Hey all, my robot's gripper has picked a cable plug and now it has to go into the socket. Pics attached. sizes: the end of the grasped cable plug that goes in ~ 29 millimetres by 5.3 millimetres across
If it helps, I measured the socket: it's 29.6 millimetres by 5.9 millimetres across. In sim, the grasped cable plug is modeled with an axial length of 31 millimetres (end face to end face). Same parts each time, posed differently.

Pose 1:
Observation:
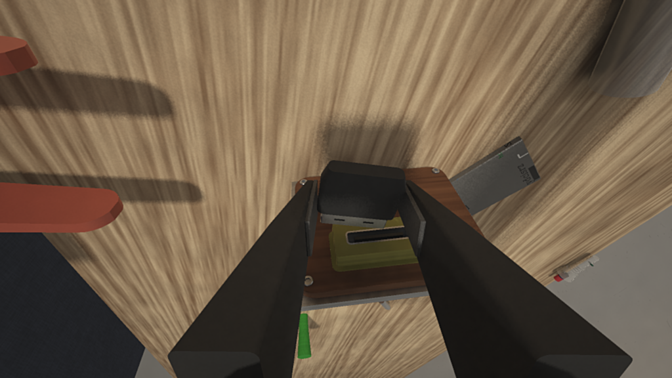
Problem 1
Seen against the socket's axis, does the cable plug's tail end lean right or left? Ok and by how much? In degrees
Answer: 8° right

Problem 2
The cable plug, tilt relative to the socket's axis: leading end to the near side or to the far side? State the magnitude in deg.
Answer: 2° to the near side
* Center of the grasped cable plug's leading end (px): (352, 221)

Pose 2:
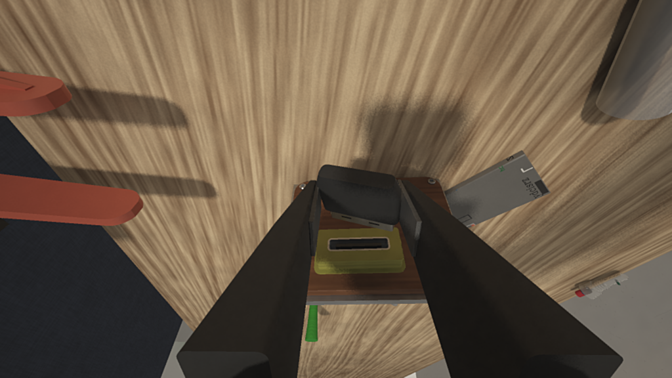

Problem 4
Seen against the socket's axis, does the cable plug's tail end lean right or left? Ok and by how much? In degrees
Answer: 5° left

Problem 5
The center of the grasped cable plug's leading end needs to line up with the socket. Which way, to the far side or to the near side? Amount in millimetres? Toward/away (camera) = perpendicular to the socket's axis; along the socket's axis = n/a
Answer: 2 mm to the near side

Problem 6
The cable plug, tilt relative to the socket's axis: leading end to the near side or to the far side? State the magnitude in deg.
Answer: 5° to the far side
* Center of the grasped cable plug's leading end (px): (362, 219)

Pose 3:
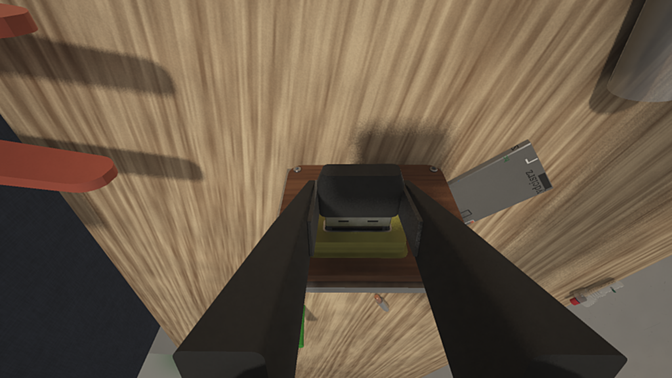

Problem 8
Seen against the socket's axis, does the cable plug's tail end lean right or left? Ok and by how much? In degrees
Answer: 0°

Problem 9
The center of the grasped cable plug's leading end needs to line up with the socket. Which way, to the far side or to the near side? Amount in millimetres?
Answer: 0 mm

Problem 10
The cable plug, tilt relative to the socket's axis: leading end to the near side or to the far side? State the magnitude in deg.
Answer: 0°
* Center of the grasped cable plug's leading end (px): (357, 221)

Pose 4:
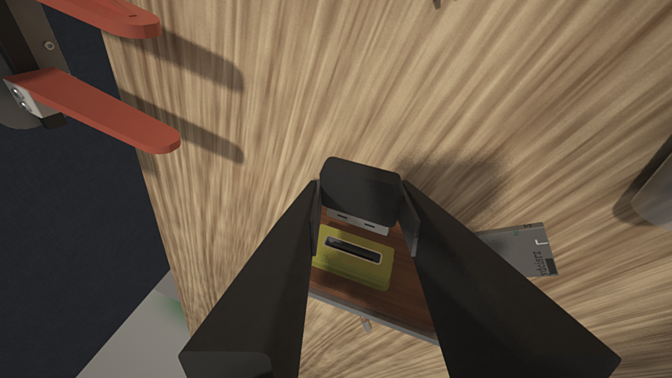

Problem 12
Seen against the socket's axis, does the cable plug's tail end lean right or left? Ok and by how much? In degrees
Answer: 8° left

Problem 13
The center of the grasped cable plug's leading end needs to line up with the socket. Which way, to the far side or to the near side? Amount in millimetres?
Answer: 1 mm to the far side
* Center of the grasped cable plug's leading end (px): (357, 221)
